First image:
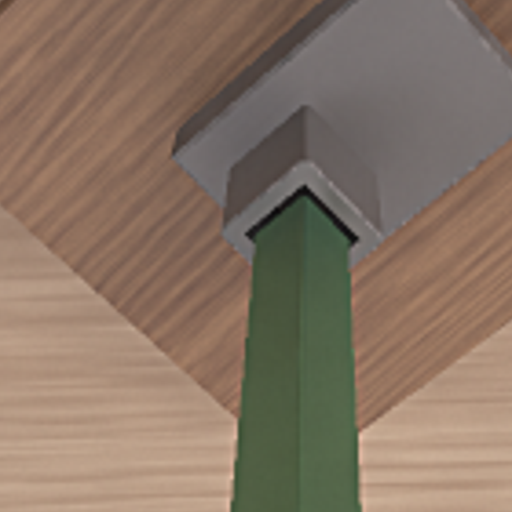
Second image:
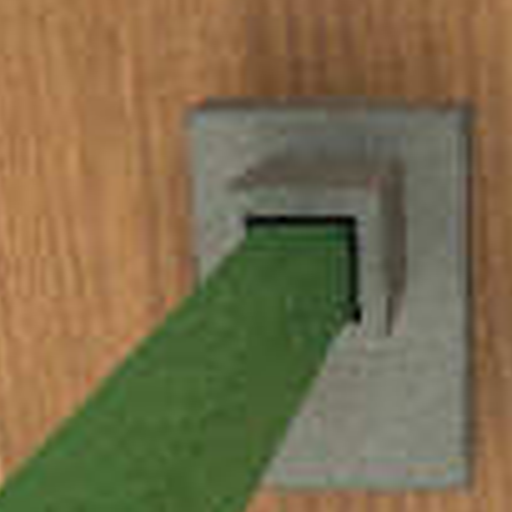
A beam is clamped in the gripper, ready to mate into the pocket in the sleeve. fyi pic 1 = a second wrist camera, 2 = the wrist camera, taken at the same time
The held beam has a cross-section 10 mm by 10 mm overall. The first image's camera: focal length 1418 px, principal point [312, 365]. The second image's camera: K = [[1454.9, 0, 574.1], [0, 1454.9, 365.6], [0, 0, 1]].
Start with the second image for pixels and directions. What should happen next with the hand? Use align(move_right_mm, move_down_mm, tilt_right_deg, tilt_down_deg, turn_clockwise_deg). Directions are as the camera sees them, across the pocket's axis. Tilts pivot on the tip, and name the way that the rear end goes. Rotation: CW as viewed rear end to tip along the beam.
align(0.0, 0.0, 0, 0, 0)

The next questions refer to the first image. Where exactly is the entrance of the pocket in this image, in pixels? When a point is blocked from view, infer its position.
[301, 237]

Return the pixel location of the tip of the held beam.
[301, 239]

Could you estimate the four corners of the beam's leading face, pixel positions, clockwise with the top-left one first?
[252, 237], [304, 194], [350, 241], [299, 283]

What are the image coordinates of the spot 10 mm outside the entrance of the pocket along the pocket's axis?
[301, 266]

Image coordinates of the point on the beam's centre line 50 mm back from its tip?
[297, 423]

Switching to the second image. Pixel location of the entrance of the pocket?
[302, 269]

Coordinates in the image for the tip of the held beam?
[301, 271]

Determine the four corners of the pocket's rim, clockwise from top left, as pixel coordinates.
[243, 214], [356, 215], [360, 324], [250, 323]

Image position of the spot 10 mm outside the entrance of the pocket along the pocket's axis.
[286, 292]

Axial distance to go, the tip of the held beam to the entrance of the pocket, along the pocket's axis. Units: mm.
0.8 mm

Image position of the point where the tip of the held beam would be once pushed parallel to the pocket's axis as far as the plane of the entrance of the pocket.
[302, 269]

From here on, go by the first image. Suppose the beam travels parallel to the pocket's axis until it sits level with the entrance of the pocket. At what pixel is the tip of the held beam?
[301, 237]
